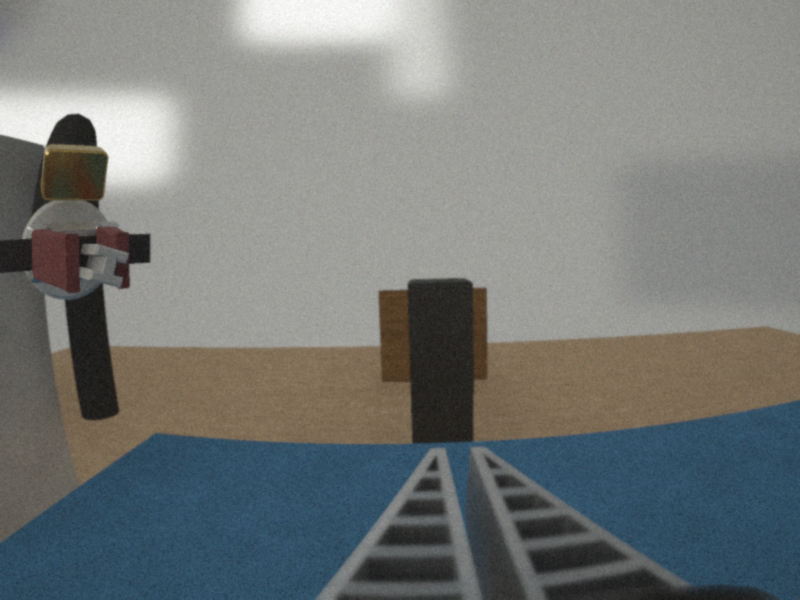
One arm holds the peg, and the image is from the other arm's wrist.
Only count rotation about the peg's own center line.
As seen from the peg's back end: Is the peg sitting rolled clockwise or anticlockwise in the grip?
Anticlockwise
